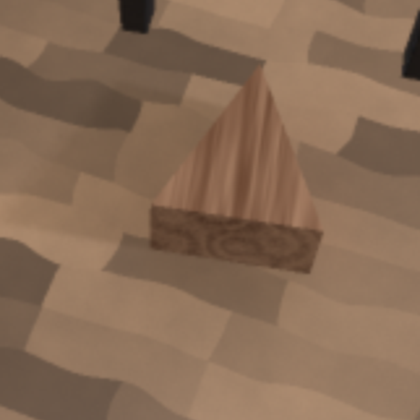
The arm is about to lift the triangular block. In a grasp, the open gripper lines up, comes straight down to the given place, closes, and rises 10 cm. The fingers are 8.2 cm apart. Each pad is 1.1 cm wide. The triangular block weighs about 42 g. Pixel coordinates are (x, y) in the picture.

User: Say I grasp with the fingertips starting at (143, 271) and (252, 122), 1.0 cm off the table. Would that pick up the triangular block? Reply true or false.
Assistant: false
